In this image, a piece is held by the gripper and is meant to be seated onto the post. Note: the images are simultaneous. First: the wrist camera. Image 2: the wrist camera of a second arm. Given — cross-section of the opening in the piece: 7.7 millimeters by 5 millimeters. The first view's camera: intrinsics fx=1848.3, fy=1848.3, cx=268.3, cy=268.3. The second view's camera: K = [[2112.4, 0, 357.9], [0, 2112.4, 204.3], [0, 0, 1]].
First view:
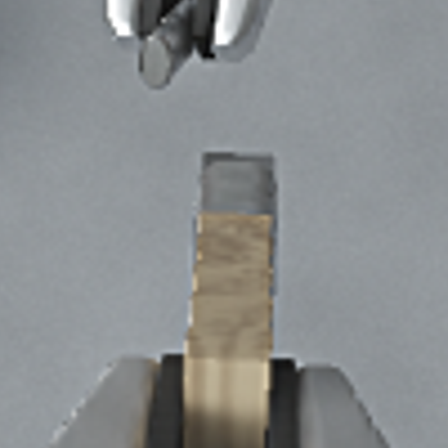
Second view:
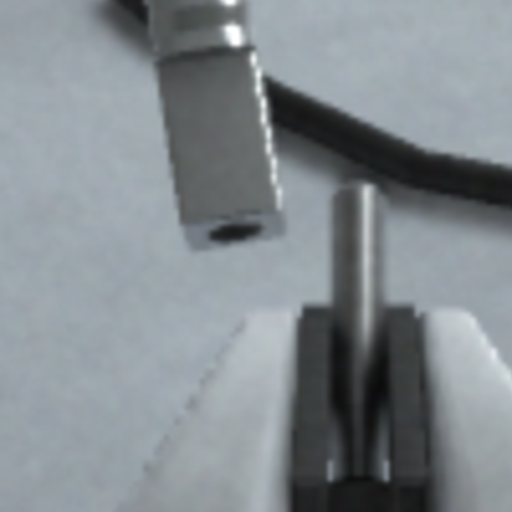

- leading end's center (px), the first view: (236, 199)
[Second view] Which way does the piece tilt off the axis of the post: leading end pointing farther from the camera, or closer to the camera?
farther
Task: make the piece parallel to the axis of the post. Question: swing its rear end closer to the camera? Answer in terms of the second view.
no
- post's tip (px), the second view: (358, 192)
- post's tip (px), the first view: (155, 63)
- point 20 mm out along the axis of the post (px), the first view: (114, 113)
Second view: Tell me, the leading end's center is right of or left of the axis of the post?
left
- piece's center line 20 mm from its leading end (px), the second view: (200, 21)
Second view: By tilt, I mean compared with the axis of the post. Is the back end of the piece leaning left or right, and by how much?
Left, 10.2°
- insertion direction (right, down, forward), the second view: [0.00, 0.96, -0.29]
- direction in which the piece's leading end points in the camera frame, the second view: [0.17, 0.96, -0.22]
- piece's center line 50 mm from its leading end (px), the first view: (229, 347)
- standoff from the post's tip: 1 mm
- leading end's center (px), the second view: (235, 232)
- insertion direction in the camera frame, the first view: [0.18, -0.38, 0.91]
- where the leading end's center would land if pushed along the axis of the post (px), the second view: (235, 245)
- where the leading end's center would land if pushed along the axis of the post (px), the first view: (238, 195)
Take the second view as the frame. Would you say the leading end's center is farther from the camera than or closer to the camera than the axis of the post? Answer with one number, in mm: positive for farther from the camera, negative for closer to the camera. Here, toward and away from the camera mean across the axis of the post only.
16
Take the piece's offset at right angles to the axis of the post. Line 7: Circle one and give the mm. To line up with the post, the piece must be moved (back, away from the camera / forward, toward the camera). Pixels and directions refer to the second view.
Forward, toward the camera, 16 mm
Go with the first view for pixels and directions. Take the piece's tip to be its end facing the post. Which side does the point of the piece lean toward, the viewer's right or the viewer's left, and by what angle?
The viewer's left, 10.2°
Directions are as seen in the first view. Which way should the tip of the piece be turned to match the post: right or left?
Right
